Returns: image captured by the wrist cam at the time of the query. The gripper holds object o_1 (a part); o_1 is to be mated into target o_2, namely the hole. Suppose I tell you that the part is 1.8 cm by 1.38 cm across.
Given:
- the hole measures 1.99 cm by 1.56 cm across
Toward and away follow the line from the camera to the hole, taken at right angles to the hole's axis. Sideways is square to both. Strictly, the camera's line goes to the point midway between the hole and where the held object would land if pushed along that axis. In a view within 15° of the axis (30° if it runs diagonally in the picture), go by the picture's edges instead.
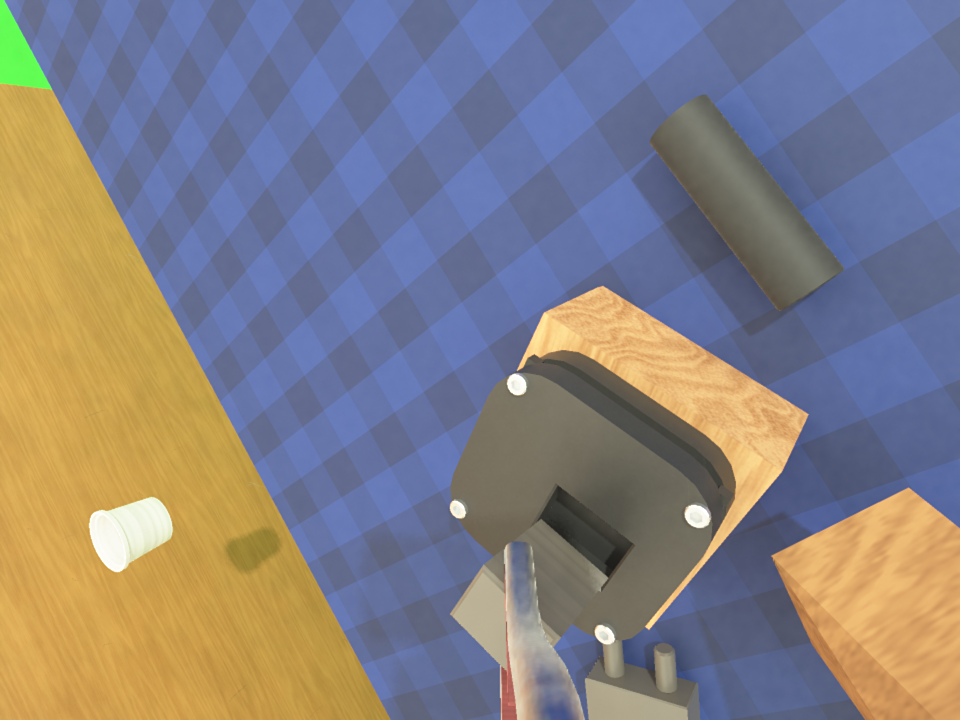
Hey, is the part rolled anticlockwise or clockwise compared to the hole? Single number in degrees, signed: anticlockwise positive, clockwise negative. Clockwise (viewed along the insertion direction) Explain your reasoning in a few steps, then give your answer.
Across its leading end, its midline runs from (529, 542) to (589, 595)
Matched to the hole, that would run from (529, 543) to (589, 594)
So it's rolled about 2° clockwise
=> -2

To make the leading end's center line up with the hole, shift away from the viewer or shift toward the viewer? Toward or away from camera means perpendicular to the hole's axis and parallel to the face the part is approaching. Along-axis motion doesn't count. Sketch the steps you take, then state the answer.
Leading end at (558, 568), hole at (578, 538)
Gap along the axis ≈ 8.1 mm
Pushed straight in, it lands at (575, 549)
Its miss has a component of 10.0 px away from the viewer
Scale that way ≈ 3.33 px/mm
Offset = 10.0 / 3.33 = 3.0 mm
=> Toward

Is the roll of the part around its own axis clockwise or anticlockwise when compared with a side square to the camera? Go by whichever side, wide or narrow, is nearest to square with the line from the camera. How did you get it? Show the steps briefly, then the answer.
Across its leading end, its midline runs from (529, 542) to (589, 595)
Square to the camera, that would run from (532, 539) to (586, 598)
So it's rolled about 6° anticlockwise
=> Anticlockwise

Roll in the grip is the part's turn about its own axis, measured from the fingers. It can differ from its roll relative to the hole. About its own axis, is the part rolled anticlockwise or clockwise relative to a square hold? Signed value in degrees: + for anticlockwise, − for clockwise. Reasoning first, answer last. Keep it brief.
Across its leading end, its midline runs from (529, 542) to (589, 595)
Square in the fingers, that would run from (524, 556) to (595, 580)
So it's rolled about 27° clockwise
=> -27

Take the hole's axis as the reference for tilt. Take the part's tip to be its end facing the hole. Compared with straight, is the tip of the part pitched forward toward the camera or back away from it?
The tip is pitched back away from the camera.

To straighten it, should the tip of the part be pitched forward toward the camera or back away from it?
The tip should be pitched forward toward the camera.
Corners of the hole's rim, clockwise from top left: (556, 486), (631, 545), (600, 589), (530, 531)
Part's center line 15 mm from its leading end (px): (528, 599)
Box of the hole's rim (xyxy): [530, 486, 631, 589]
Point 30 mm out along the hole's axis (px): (507, 618)
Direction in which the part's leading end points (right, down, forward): [0.50, -0.12, 0.86]
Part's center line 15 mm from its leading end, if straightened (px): (523, 609)
